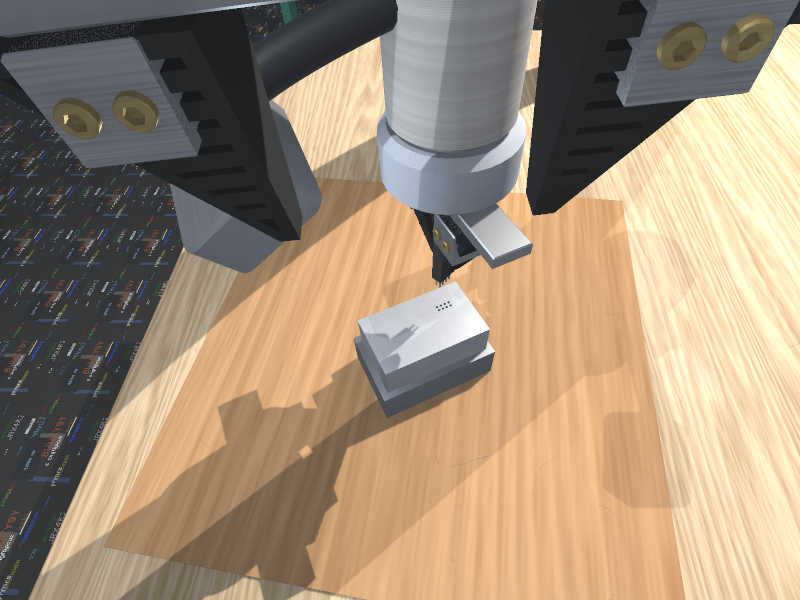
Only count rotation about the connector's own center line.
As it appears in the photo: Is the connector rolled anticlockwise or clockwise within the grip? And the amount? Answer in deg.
Anticlockwise, 21°
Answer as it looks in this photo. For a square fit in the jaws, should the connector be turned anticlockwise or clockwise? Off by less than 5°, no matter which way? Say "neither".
Clockwise
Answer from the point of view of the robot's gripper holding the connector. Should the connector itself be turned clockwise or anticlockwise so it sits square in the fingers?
Clockwise
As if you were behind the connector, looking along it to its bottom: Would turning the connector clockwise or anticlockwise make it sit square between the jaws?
Clockwise
